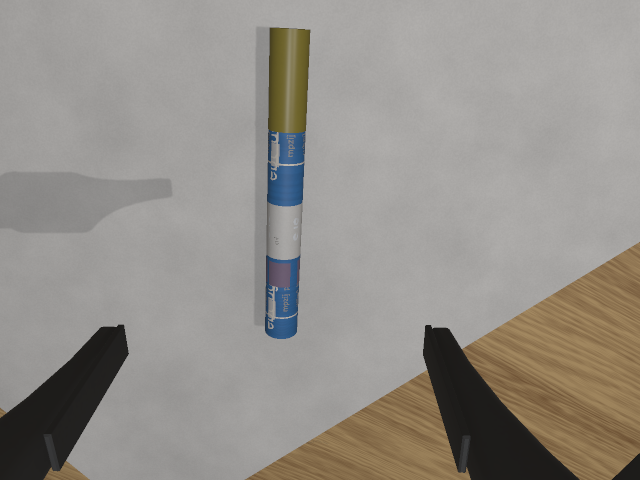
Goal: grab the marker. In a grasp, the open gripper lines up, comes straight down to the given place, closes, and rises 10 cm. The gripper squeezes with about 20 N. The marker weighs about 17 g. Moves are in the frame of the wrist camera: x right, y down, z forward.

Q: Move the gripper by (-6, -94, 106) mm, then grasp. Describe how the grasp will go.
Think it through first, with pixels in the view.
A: Open fingertips: (208, 60) and (359, 60)
Their height above the table: 6 mm
Way in: clear.
The fingers overlap it by 10 mm from their tips.
Width at the pads: 16 mm
Once gripped, the pads press on it head-on.
Weight: about 17 g
Center of mass: (285, 195), 58 mm horizontally from the middle of where it's gripped
The pads can hold that.
Answer: It's held firmly, and lifts cleanly.
